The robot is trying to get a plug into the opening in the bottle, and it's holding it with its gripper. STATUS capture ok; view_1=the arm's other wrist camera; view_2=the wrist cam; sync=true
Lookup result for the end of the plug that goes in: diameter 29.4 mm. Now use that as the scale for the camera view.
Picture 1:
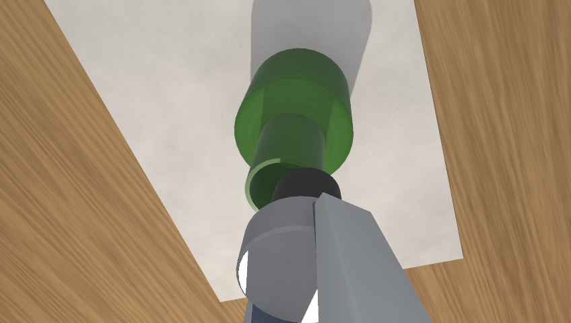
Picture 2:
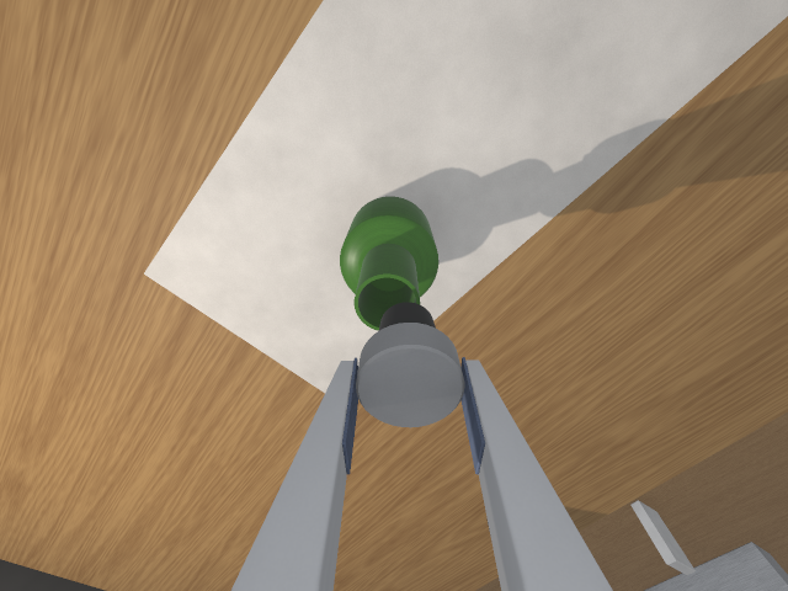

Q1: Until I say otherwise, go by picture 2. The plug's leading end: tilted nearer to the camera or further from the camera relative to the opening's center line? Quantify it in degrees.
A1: 0°
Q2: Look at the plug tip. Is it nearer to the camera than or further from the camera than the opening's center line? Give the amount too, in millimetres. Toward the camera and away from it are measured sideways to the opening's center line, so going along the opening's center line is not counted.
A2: further, 6.6 mm
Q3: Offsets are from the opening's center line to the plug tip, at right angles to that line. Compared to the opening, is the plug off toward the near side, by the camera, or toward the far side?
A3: Toward the far side, 6.6 mm.
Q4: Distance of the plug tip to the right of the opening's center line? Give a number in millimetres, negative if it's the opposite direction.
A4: 9.9
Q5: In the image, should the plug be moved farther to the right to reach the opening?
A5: No
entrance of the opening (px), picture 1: (283, 192)
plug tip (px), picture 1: (307, 195)
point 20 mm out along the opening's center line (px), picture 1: (279, 221)
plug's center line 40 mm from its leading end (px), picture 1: (302, 267)
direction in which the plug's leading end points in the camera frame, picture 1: [0.08, -0.51, 0.86]
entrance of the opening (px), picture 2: (387, 304)
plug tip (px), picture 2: (407, 325)
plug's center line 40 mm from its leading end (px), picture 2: (409, 381)
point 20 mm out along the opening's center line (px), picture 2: (386, 325)
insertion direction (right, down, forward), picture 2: [0.01, -0.46, 0.89]
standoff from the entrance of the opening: 9.7 mm
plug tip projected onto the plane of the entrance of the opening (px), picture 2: (406, 315)
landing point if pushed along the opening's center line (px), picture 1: (308, 182)
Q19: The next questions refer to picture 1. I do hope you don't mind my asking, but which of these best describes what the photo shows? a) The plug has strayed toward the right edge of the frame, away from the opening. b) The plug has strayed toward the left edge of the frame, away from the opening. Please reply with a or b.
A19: a
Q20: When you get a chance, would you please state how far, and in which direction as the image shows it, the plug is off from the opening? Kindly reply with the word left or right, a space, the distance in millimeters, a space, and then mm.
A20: right 9.9 mm
